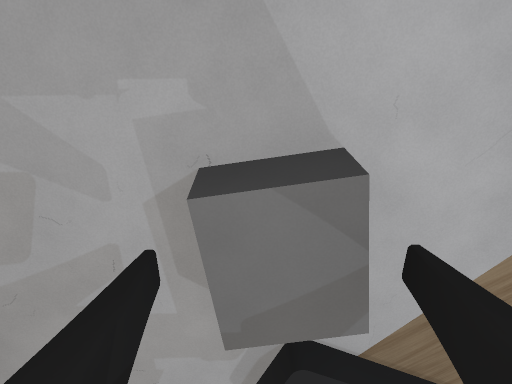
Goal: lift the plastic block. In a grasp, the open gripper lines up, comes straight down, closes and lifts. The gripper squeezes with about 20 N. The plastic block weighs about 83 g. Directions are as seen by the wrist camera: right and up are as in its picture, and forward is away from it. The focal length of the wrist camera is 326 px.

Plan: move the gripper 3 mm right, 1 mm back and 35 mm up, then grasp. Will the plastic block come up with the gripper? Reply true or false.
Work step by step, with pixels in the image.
Open fingertips: (166, 158) and (416, 154)
Their height above the table: 15 mm
Way in: clear.
The fingers overlap it by 12 mm from their tips.
They meet a corner or a slope.
That's too steep for friction to hold.
Answer: false
